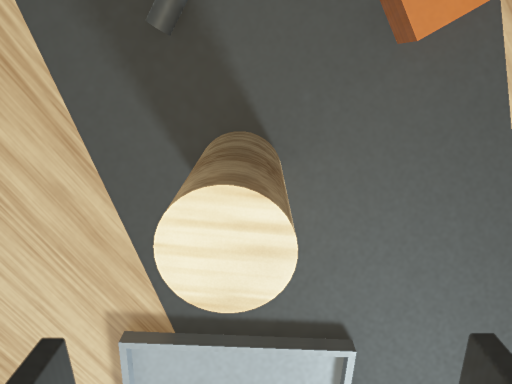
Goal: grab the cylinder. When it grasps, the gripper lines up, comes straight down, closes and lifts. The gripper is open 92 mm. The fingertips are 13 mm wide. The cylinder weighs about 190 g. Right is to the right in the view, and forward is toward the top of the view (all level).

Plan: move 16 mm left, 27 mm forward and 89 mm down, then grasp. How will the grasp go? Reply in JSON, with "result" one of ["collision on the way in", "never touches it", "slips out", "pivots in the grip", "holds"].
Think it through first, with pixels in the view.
Open fingertips: [124, 160] and [332, 156]
Their height above the table: 92 mm
Way in: clear.
The fingers overlap it by 25 mm from their tips.
They meet a corner or a slope.
That's too steep for friction to hold.
Answer: {"result": "slips out"}
